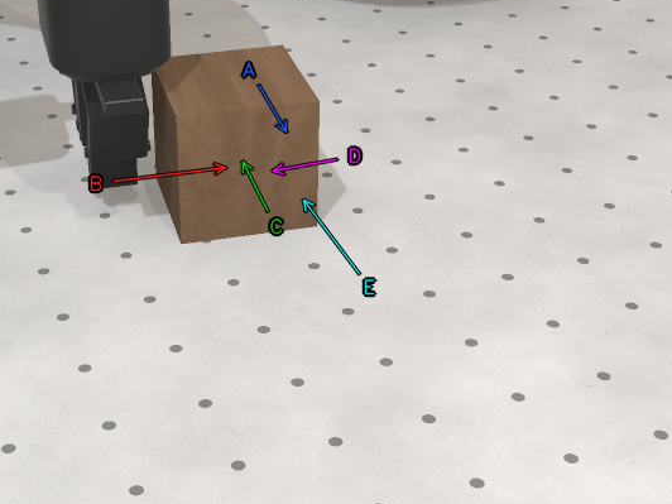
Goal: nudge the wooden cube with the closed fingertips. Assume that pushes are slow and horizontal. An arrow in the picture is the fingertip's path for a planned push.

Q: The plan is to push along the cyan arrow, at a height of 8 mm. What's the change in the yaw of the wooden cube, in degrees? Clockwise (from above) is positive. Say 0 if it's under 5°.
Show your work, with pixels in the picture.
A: The push goes from (359, 273) to (303, 200).
In the picture, it goes mostly up.
The center of mass is at (233, 141). Projected to the push's height, it's at (233, 184).
The push's line passes right of the center of mass.
Pushing up, right of the center of mass, turns it counterclockwise.
Answer: -41
